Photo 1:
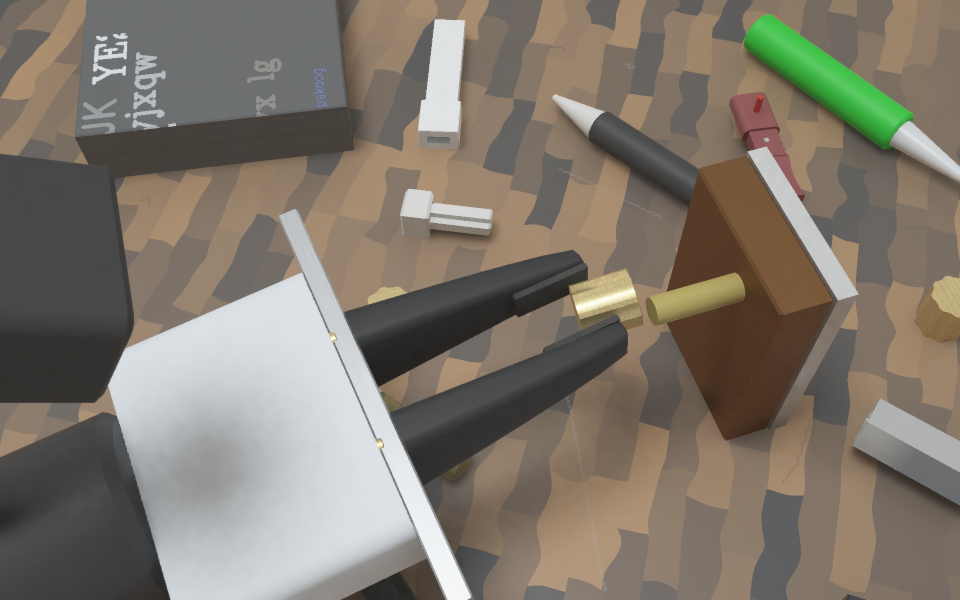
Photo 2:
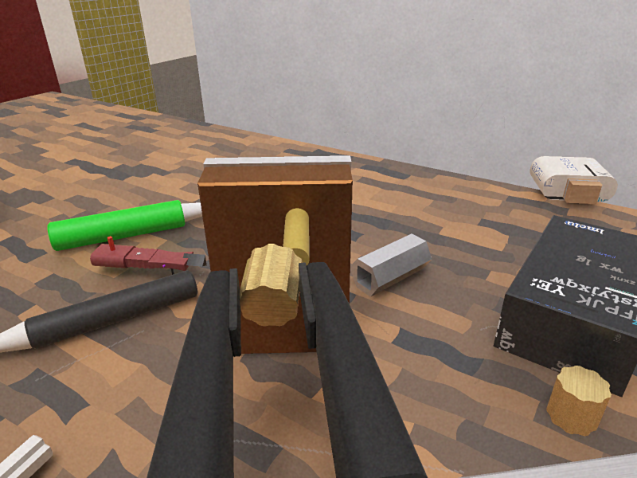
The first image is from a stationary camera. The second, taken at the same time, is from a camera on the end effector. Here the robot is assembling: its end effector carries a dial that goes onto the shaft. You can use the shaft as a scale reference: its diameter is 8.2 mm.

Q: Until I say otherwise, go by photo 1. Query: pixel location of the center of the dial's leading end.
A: [634, 296]
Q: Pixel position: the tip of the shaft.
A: [651, 311]
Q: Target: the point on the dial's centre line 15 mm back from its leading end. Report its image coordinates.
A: [582, 312]
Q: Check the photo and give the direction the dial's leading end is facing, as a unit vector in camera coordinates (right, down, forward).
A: [0.96, -0.29, -0.04]
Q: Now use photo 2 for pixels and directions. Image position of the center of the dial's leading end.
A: [275, 264]
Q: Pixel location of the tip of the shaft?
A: [295, 259]
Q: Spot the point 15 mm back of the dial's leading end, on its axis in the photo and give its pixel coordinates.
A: [268, 302]
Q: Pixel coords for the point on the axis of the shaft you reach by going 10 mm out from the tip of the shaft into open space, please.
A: [294, 278]
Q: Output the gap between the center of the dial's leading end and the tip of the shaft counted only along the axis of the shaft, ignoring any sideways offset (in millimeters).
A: 2.8 mm
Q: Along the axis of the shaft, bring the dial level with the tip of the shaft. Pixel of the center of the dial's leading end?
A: [276, 259]
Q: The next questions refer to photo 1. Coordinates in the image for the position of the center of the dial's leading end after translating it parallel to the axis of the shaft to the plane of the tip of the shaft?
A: [643, 293]
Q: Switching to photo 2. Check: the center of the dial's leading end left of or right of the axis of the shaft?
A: left
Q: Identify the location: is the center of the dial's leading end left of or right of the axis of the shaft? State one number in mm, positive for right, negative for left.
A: -5.9
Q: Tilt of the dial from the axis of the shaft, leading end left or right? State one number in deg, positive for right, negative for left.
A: 4
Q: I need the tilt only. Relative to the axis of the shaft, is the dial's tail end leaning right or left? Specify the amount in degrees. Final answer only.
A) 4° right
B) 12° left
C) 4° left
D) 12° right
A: C
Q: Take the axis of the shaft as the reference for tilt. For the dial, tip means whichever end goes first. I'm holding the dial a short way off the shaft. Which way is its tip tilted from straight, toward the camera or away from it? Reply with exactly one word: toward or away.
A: toward
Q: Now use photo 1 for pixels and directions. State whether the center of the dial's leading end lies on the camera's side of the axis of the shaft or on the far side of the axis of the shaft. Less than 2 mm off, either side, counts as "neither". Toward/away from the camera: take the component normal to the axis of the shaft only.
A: far side
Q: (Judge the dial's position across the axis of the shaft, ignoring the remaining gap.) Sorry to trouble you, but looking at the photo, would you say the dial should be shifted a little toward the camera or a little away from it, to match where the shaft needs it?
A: toward
